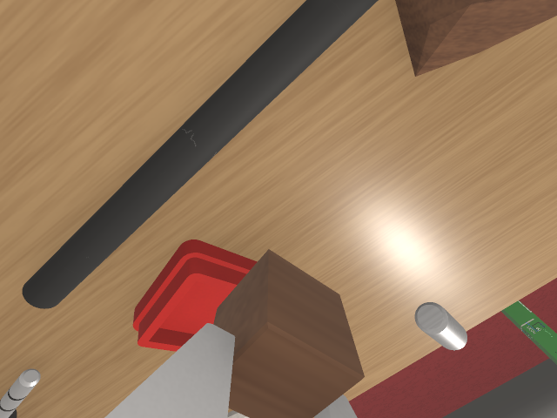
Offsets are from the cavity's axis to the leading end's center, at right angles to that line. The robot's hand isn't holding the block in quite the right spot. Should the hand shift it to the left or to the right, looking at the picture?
It should shift it to the left.
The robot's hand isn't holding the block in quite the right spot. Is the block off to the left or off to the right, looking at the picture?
It's off to the right.
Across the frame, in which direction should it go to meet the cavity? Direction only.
left
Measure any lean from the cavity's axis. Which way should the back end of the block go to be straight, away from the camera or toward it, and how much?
Away from the camera, 13 degrees.
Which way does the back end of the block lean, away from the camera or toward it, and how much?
Toward the camera, 13 degrees.
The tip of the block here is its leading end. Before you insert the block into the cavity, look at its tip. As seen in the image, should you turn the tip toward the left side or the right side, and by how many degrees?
The left side, 14 degrees
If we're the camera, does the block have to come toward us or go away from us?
away from us
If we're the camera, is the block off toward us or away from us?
toward us
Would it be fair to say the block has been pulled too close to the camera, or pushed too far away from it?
pulled
